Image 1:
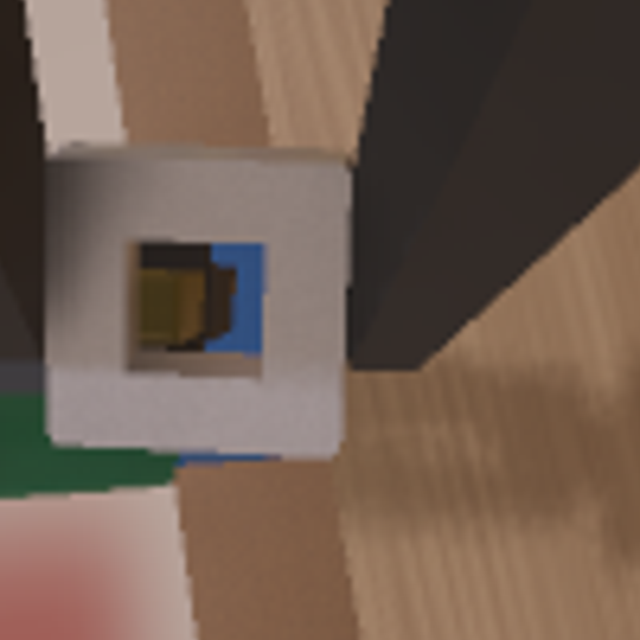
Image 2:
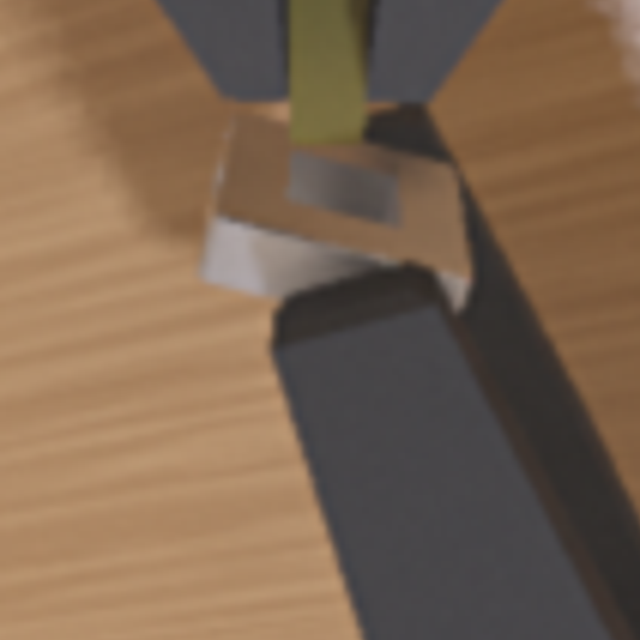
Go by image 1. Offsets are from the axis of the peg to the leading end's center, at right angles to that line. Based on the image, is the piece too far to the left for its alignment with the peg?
No

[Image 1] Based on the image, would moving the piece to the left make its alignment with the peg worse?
No

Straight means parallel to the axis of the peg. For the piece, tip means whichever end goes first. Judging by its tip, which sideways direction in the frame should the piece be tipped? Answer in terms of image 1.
Left

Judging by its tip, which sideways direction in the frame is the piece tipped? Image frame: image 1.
Right

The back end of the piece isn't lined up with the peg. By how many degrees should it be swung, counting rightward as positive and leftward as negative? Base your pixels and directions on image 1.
+2.5°

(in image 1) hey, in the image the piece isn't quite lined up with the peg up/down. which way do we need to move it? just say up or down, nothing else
down

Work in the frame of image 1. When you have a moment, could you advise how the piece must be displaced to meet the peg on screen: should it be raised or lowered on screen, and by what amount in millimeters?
Lowered, 2 mm

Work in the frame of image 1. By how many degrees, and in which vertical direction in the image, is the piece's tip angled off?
14.8° up

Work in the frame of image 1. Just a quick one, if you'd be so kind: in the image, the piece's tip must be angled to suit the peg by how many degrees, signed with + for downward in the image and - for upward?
+14.8°

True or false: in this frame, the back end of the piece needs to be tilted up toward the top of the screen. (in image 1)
True
